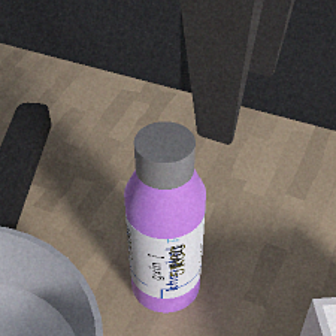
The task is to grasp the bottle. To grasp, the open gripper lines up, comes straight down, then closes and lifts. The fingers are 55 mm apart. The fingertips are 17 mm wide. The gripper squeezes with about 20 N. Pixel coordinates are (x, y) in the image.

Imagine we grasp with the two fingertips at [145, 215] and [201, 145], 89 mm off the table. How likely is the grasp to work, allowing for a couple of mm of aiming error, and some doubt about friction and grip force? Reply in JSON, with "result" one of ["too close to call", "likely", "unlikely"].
{"result": "likely"}
